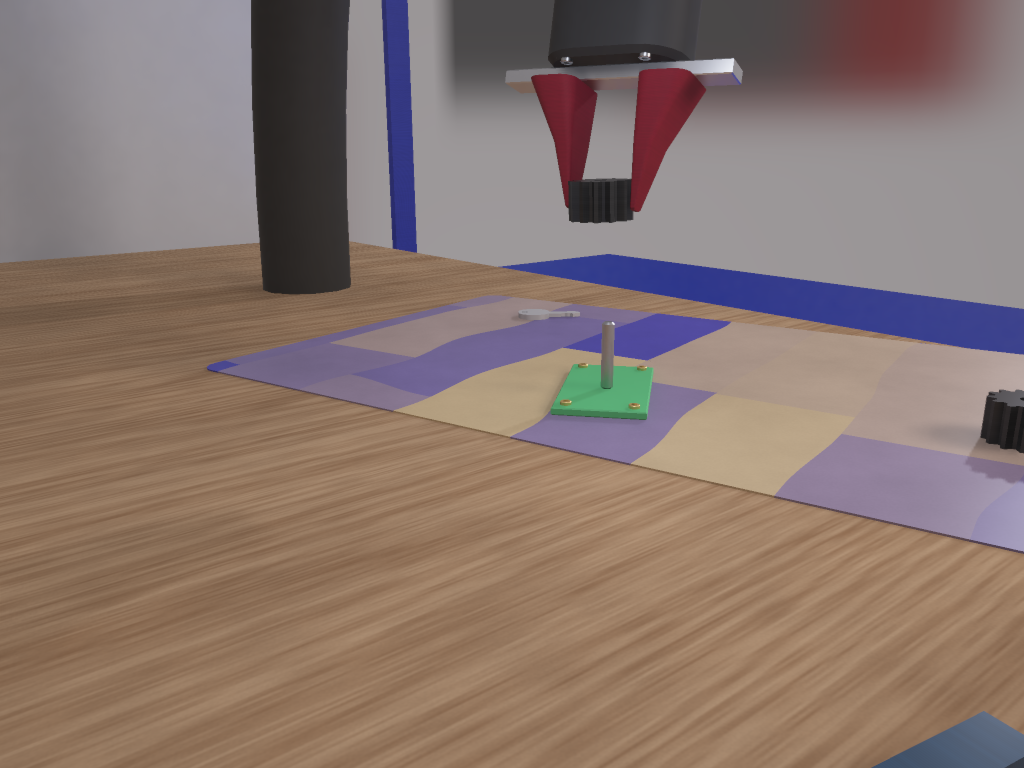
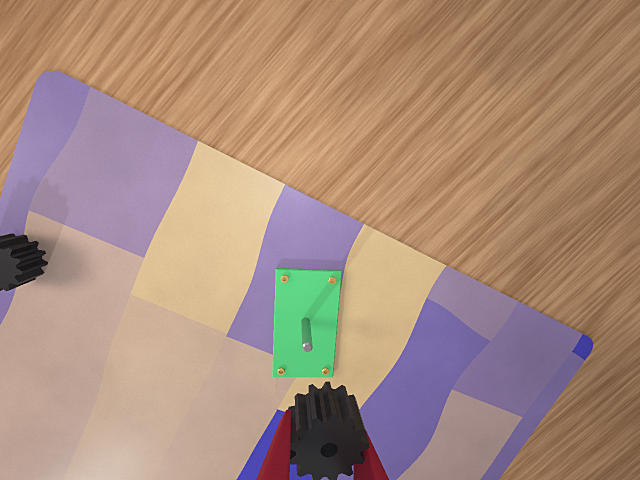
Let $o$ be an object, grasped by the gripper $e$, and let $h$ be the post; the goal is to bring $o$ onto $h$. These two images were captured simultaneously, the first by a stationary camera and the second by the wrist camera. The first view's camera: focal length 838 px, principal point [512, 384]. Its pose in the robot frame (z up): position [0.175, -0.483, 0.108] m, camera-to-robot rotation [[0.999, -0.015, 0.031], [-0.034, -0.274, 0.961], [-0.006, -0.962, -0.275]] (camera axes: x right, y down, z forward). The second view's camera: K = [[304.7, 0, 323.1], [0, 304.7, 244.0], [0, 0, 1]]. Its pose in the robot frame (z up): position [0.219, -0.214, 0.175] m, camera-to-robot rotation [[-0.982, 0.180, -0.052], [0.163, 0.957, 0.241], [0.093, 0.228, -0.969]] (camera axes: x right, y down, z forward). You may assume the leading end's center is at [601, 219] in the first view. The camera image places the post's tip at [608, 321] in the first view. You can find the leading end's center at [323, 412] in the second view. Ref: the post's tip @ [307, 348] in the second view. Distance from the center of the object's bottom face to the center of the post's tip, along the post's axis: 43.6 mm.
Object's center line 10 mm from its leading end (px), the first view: [601, 195]
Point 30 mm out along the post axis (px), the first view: [610, 252]
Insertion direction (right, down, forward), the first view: [0.01, 0.96, 0.27]
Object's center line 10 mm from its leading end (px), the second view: [326, 434]
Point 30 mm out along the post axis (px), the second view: [310, 387]
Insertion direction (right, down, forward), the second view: [-0.09, -0.23, 0.97]
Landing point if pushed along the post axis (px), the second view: [315, 349]
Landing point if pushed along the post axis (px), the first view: [599, 321]
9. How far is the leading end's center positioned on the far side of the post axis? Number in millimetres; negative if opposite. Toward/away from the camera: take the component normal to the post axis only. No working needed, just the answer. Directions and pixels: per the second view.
1.1
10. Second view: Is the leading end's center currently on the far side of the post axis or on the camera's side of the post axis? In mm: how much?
1.1 mm to the far side
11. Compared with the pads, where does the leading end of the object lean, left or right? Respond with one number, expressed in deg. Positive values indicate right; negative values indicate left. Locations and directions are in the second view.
-1
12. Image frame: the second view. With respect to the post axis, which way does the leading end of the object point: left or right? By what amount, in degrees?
2° left
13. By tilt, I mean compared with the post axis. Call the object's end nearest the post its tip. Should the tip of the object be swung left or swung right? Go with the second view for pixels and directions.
It should be swung right.
